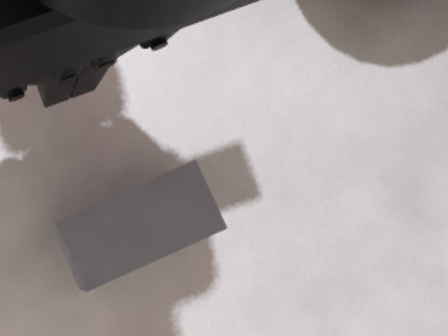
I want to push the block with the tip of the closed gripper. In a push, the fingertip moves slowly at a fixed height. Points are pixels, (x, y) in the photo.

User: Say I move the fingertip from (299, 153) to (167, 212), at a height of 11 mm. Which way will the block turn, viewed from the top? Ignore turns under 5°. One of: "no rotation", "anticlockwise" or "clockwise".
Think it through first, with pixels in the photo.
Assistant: In the photo, it goes mostly left.
The center of mass is at (134, 227).
The push's line passes through the center of mass.
Pushing left, through the center of mass, slides it with almost no turn.
Answer: no rotation
